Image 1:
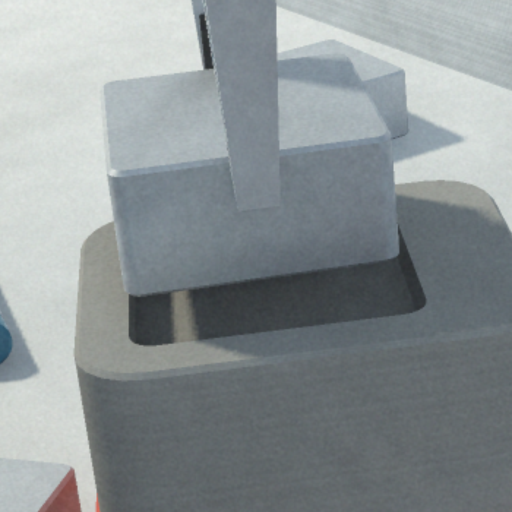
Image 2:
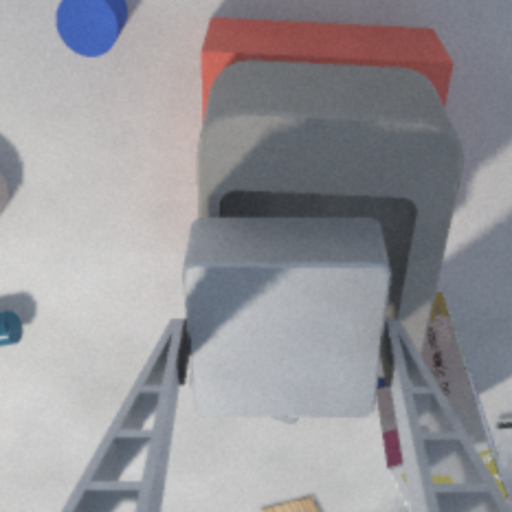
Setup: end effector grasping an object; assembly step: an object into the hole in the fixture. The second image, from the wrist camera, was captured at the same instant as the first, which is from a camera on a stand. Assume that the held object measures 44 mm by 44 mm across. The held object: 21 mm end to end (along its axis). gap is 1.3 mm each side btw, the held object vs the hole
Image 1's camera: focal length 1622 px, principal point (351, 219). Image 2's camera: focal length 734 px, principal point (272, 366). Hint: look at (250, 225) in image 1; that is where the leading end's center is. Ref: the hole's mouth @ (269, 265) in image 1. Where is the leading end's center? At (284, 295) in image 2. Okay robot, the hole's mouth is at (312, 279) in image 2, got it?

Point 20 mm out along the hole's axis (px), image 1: (257, 154)
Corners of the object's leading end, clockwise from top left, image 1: (119, 194), (352, 163), (397, 260), (129, 298)
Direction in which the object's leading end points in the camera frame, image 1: [0.07, 0.91, 0.41]
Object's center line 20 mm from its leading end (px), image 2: (285, 344)
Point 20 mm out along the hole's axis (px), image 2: (315, 326)
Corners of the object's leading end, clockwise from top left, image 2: (193, 218), (378, 219), (363, 362), (204, 361)
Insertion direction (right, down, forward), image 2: [0.01, -0.63, 0.77]
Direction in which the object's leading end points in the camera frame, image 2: [0.01, -0.63, 0.77]
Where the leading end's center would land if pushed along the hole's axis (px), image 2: (284, 285)
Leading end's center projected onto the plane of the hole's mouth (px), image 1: (252, 250)
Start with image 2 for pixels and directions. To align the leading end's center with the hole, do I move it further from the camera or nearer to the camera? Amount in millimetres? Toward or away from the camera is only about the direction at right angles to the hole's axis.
Nearer, 1.6 mm
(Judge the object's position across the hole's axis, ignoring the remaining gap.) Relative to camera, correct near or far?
Near
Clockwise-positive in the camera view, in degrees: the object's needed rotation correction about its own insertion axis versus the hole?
2°
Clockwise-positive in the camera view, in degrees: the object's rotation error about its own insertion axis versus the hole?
-2°
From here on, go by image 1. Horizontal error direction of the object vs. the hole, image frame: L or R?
L
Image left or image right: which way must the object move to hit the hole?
Image right
